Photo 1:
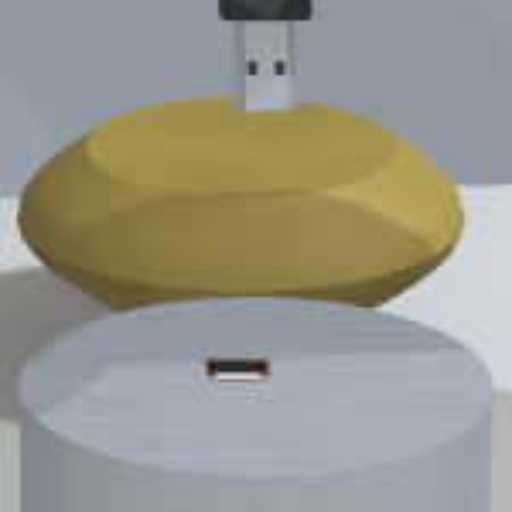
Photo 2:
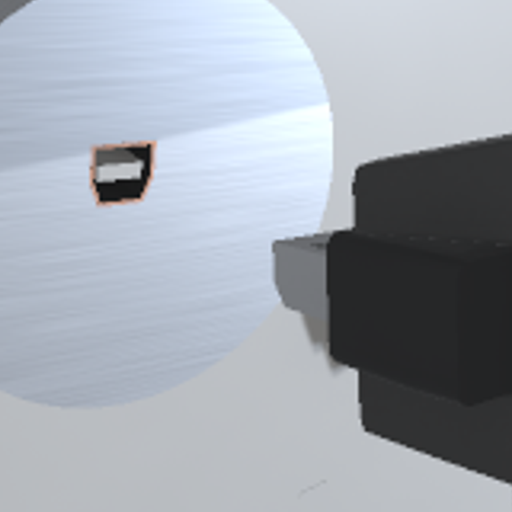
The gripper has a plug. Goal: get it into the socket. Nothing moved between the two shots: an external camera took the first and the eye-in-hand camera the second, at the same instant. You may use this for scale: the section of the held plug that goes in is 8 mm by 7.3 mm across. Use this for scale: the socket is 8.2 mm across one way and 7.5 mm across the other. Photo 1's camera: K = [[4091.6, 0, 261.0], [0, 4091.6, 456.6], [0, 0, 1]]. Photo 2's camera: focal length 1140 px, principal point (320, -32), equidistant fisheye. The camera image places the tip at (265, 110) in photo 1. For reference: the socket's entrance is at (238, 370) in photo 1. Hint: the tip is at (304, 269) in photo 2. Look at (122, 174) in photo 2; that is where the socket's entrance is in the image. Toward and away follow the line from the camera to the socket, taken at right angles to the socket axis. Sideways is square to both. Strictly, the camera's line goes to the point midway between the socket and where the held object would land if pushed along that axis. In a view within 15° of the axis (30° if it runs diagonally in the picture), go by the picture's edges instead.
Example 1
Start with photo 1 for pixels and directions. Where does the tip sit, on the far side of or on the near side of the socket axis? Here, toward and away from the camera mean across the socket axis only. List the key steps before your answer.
Photo 1: tip at (265, 110), socket at (238, 370)
Photo 2: tip at (304, 269), socket at (122, 174)
Let g be the gap along the axis, d the offset away from photo 1's camera, and s the offset to the right in photo 1
s ≈ 3.5 mm
In photo 1 it looks 34.4 mm out along the axis: 0.93 g + 0.37 d = 34.4
In photo 2 it looks -4.1 mm across the axis (down is positive): -0.79 d - 0.62 s = -4.1
Solving: g = 36.0 mm, d = 2.4 mm
=> Far side
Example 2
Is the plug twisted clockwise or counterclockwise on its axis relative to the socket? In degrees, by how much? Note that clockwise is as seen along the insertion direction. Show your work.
Across its tip, its midline runs from (235, 110) to (296, 109)
Matched to the socket, that would run from (235, 110) to (296, 109)
So it's rolled about 0°
=> 0°
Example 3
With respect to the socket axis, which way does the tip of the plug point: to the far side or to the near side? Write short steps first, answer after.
If it were straight, the plug would be seen about 72° from end-on
It's seen about 87° from end-on
Its tail end leans 87 - 72 = 15° to the far side, so its tip points to the near side
=> Near side
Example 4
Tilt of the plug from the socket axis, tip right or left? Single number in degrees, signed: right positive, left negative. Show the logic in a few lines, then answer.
Tip at (265, 110)
10 mm back along its center line: (265, 34)
If it were straight, that would be at (266, 37)
The difference has a component of 1.4 px left
At about 7.6 px/mm, that's 1.4 / 7.6 = 0.2 mm
Its tail end leans asin(0.2 / 10) = 1° that way, so its tip points right
=> +1
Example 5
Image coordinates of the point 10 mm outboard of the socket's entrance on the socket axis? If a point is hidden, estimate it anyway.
(238, 301)
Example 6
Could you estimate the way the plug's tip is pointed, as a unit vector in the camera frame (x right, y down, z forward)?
[0.01, 0.99, 0.14]
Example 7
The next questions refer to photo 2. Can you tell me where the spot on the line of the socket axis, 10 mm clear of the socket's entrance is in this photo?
(157, 202)
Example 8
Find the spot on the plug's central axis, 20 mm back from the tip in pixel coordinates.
(427, 303)
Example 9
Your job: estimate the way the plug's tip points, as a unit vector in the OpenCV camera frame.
[-0.58, 0.05, 0.81]
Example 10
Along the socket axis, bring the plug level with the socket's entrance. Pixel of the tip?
(147, 154)
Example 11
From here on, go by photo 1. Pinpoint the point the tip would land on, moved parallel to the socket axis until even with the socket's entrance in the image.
(263, 364)
